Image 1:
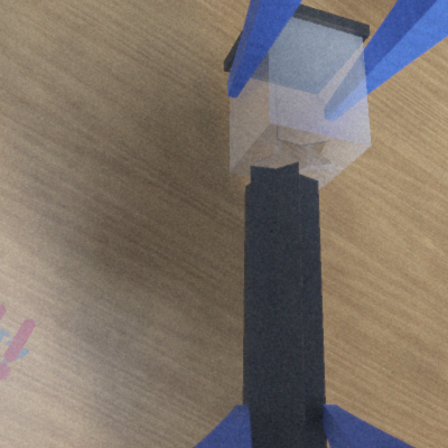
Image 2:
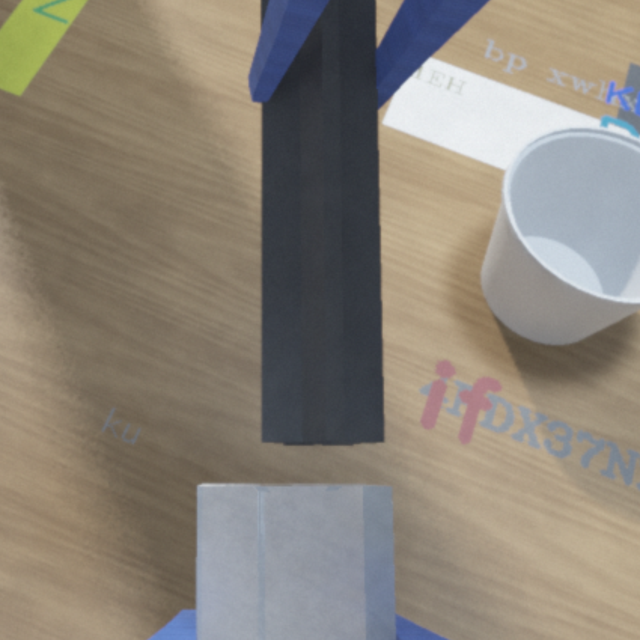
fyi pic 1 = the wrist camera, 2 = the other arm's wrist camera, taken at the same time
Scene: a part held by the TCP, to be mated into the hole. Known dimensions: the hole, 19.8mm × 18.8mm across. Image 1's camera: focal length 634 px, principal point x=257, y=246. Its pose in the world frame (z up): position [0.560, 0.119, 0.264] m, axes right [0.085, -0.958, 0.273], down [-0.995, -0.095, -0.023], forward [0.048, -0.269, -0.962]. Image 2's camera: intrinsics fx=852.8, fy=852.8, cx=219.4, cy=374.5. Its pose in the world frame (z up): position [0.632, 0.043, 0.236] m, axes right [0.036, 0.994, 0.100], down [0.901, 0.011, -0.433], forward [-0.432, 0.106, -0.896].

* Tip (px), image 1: x=279, y=178
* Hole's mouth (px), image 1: x=297, y=159
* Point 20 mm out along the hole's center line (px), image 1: x=300, y=231
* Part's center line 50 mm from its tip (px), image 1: x=281, y=381
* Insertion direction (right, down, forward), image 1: [-0.01, -0.93, 0.36]
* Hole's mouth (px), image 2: x=287, y=485
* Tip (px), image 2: x=321, y=443
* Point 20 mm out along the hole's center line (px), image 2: x=286, y=357
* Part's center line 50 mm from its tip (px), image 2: x=318, y=137
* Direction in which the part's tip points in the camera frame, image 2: [-0.01, 0.99, -0.13]
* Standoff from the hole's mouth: 6.5 mm
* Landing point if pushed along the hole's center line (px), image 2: x=322, y=485
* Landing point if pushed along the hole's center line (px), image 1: x=279, y=155

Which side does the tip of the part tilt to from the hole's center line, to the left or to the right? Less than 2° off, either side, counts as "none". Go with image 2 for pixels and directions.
none

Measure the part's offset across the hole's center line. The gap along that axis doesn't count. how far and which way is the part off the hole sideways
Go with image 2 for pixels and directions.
5.3 mm right

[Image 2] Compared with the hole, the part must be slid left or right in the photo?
Left

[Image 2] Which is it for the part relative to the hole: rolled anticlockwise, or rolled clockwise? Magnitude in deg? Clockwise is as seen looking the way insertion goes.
Anticlockwise, 16°

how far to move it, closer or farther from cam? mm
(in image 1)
farther, 2.5 mm

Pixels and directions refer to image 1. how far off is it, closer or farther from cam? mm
closer, 2.5 mm
